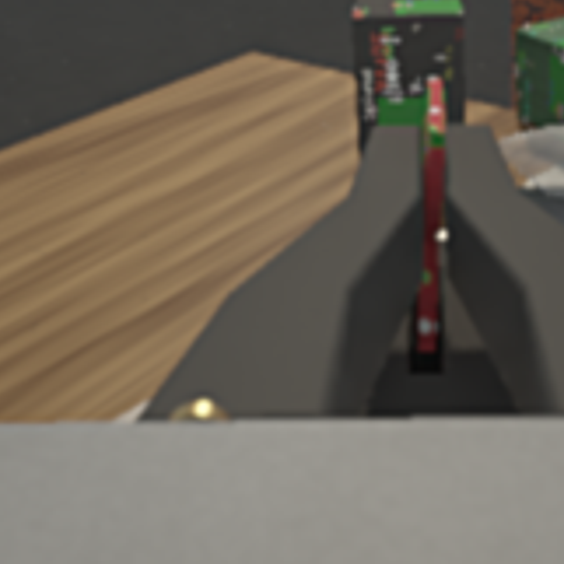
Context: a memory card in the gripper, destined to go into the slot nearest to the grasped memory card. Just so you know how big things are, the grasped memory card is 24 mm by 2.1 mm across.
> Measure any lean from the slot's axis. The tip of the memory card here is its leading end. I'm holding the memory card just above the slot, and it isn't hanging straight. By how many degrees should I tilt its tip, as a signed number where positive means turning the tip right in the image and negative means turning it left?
4°
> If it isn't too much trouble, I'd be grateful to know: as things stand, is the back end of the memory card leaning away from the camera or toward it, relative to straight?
Away
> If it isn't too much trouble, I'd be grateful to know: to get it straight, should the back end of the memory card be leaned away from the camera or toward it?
Toward
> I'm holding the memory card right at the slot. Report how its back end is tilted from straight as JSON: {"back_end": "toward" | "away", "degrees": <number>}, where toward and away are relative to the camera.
{"back_end": "away", "degrees": 3}
